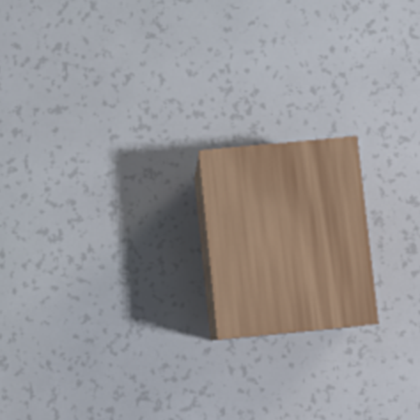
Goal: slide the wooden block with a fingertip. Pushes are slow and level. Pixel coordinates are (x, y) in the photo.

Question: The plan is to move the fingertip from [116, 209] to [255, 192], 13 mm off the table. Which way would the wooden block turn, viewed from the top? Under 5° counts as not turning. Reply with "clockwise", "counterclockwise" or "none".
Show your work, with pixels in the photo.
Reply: In the photo, it goes mostly right.
The center of mass is at [279, 245]. Projected to the push's height, it's at [275, 248].
The push's line passes above the center of mass.
Pushing right, above the center of mass, turns it clockwise.
Answer: clockwise
